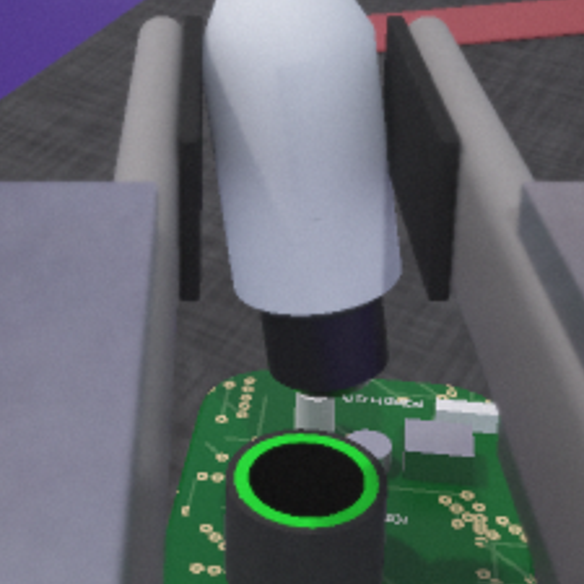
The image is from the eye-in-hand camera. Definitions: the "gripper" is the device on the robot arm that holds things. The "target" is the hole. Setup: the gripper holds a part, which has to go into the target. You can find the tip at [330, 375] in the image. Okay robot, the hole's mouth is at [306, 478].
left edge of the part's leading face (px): [288, 378]
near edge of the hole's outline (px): [304, 518]
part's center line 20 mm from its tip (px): [311, 230]
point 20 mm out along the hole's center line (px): [310, 348]
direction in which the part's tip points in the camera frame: [0.14, 0.95, 0.26]
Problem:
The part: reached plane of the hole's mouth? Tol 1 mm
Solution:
no
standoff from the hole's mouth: 18 mm
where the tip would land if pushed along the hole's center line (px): [326, 490]
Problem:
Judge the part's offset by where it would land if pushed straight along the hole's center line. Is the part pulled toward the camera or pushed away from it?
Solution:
pulled
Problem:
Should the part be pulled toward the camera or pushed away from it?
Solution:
pushed
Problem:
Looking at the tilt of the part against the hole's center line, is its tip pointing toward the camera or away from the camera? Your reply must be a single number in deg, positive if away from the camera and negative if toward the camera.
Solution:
-4
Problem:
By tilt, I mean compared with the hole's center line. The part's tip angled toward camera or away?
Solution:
toward
